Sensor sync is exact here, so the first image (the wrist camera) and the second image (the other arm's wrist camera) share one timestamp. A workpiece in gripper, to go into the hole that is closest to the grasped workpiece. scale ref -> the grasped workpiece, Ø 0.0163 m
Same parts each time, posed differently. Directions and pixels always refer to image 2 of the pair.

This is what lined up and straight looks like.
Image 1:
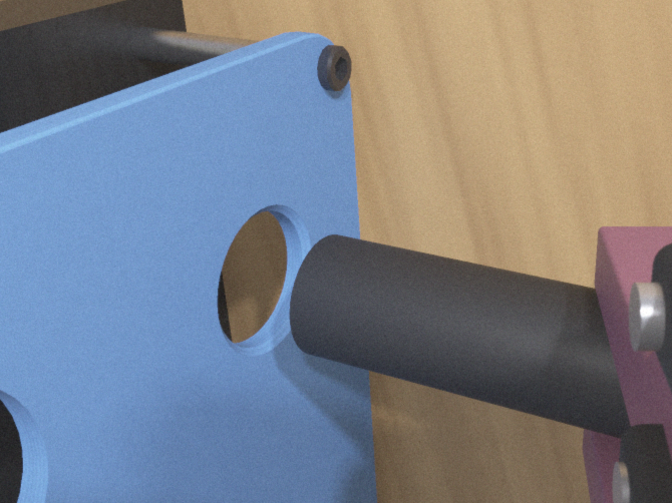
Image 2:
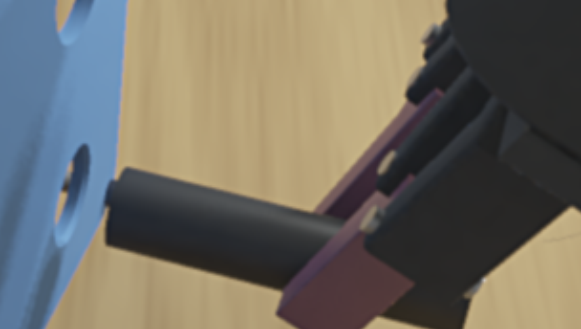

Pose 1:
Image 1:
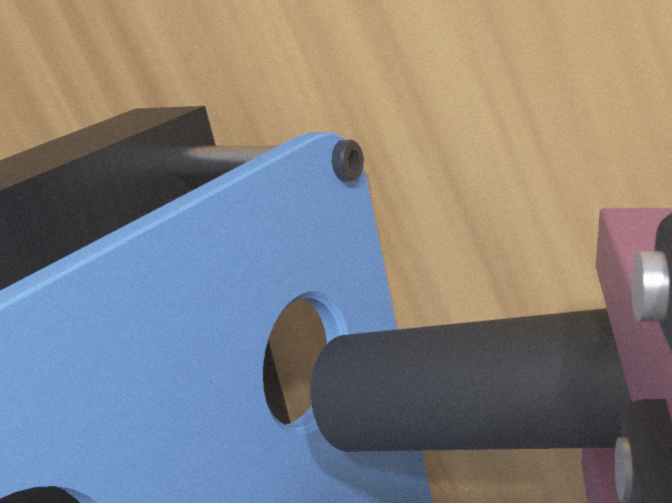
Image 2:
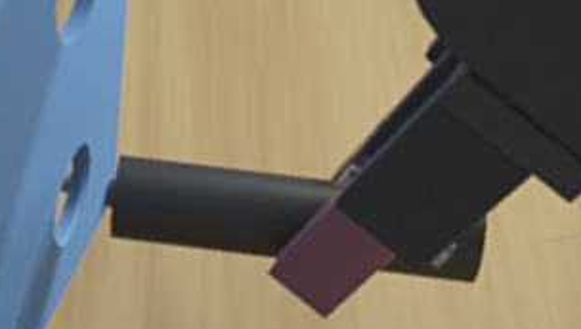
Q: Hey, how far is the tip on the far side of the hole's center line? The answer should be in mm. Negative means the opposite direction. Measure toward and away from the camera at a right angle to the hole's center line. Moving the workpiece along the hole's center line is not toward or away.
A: -3.7
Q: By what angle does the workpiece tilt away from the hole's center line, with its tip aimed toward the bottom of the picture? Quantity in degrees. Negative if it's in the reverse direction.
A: +7
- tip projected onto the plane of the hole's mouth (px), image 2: (71, 185)
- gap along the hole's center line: 9.1 mm

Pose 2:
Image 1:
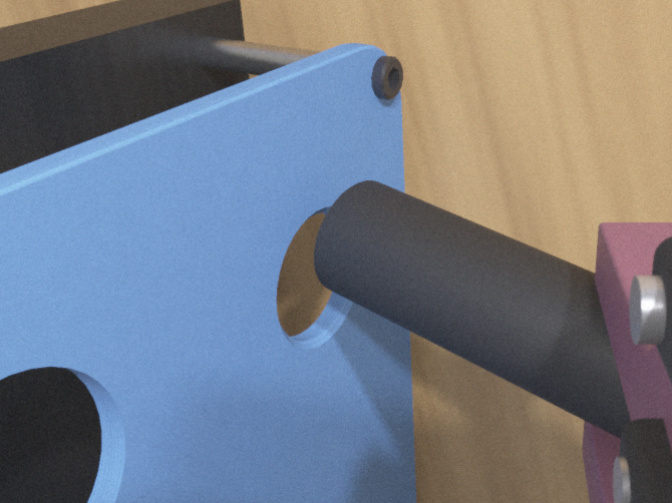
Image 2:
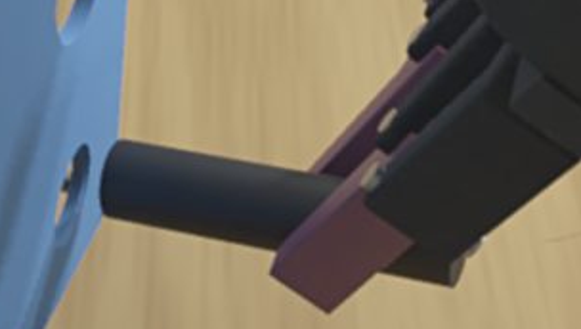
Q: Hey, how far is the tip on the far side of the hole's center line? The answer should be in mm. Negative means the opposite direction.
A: +6.1
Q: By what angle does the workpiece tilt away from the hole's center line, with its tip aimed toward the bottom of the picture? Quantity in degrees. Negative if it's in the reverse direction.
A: +3
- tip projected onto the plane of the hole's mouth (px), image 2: (86, 171)
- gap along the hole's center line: 6.3 mm
